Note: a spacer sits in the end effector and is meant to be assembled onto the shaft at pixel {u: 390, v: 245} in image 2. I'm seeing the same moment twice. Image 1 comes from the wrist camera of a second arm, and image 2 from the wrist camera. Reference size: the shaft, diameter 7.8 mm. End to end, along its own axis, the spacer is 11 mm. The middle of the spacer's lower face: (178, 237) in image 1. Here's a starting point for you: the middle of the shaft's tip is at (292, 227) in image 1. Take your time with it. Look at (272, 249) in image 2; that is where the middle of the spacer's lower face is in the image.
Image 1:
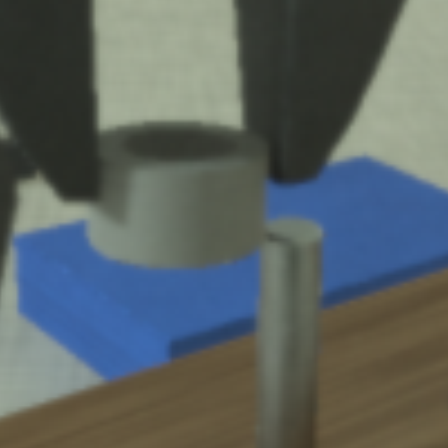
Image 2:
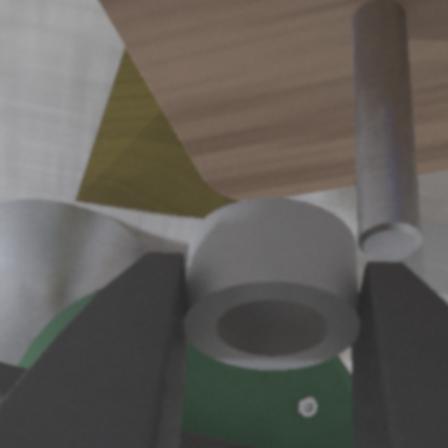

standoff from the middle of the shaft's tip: 0.5 mm
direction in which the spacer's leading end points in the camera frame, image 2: [0.02, -0.87, 0.49]
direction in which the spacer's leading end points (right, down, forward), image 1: [-0.07, 0.94, 0.34]
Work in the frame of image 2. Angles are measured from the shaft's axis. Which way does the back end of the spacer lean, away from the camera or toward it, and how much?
Toward the camera, 2 degrees.
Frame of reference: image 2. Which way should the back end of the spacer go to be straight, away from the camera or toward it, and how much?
Away from the camera, 2 degrees.
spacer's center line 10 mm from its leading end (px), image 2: (272, 319)
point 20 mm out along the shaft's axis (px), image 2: (397, 398)
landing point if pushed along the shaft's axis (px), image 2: (272, 245)
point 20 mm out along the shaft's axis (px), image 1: (296, 67)
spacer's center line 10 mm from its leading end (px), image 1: (178, 155)
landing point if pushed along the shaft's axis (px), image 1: (178, 242)
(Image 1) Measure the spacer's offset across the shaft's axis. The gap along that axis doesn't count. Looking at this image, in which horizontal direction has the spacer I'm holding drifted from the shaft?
To the left.
